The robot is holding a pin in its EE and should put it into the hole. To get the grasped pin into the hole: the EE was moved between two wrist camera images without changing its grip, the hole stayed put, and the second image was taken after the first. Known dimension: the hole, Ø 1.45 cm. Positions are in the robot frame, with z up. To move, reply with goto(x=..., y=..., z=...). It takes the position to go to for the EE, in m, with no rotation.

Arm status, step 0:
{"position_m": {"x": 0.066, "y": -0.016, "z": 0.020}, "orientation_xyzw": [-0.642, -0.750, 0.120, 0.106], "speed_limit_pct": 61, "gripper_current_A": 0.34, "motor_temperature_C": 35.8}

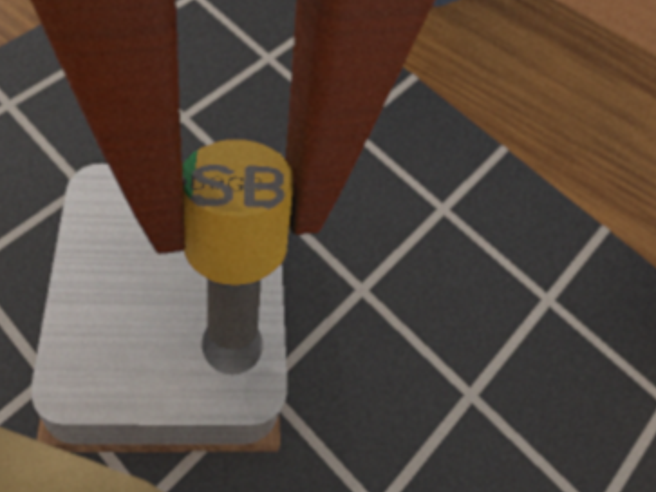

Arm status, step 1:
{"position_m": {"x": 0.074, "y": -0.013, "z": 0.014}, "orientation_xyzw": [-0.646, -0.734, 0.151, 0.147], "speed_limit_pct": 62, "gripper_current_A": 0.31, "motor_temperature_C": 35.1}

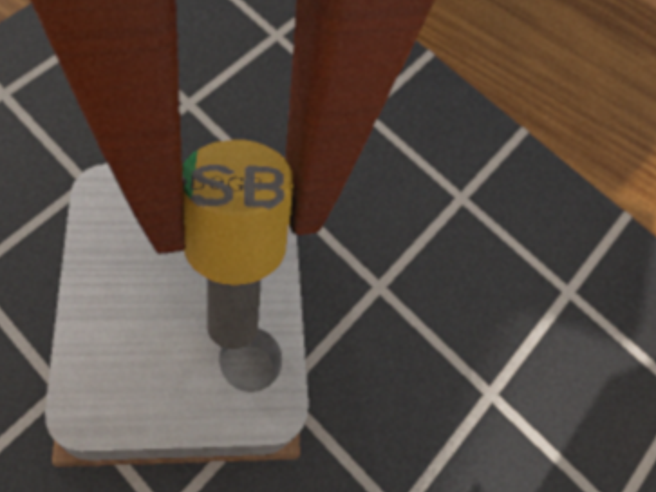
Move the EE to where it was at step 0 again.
goto(x=0.066, y=-0.016, z=0.020)
